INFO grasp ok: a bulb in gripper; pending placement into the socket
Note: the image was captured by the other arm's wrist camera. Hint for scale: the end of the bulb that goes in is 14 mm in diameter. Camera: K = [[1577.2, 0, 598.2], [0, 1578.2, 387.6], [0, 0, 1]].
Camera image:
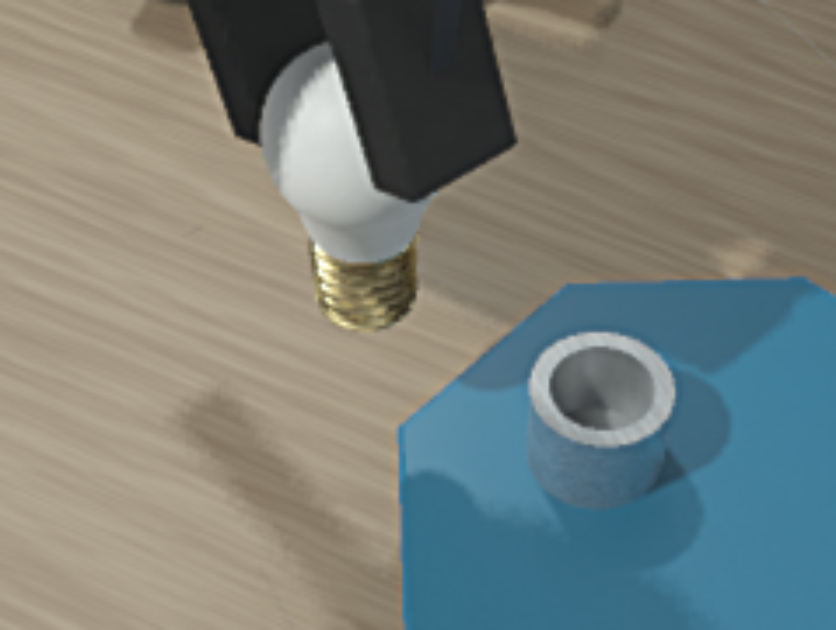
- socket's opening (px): (602, 387)
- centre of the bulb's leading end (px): (366, 294)
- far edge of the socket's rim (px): (601, 346)
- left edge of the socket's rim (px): (549, 386)
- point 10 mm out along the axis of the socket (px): (608, 341)
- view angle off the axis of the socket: 39 deg
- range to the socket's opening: 21.8 cm
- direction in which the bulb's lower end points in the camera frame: [-0.08, 0.61, 0.79]
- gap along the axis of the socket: 10.7 mm
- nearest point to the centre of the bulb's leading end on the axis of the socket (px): (608, 337)
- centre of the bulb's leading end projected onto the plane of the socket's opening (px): (369, 346)
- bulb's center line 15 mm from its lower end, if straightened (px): (361, 215)
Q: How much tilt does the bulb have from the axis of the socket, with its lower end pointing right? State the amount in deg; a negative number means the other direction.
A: -1
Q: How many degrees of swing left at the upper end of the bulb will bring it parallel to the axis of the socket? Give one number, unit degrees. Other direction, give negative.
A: 1
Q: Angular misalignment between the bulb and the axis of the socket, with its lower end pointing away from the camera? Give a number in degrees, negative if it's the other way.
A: 1
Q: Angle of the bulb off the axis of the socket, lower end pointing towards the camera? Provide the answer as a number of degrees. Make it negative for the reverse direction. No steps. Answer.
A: -1
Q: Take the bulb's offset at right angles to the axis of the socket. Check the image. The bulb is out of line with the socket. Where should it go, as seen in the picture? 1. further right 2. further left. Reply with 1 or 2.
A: 1
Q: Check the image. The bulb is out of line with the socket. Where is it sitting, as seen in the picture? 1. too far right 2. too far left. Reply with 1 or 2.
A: 2
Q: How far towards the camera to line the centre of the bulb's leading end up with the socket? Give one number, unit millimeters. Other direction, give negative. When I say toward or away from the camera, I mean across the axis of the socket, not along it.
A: 6.4
